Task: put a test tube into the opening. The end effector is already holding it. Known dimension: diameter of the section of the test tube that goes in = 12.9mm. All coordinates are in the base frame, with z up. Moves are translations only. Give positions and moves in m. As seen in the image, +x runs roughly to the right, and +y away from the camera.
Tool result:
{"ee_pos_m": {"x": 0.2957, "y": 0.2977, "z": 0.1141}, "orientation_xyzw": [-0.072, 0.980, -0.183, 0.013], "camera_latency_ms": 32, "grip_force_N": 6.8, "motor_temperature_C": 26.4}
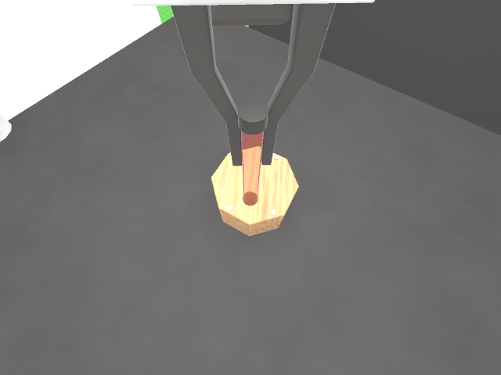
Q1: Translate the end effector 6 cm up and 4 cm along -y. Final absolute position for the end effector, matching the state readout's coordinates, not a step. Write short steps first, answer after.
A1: Now at {"x": 0.2957, "y": 0.2977, "z": 0.1141}
Move by {"x": 0.0000, "y": -0.0400, "z": 0.0600}
x: 0.2957 + 0.0000 = 0.2957
y: 0.2977 - 0.0400 = 0.2577
z: 0.1141 + 0.0600 = 0.1741
=> {"x": 0.2957, "y": 0.2577, "z": 0.1741}

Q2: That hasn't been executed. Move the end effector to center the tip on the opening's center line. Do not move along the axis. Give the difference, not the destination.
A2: {"x": -0.0004, "y": 0.0030, "z": 0.0000}
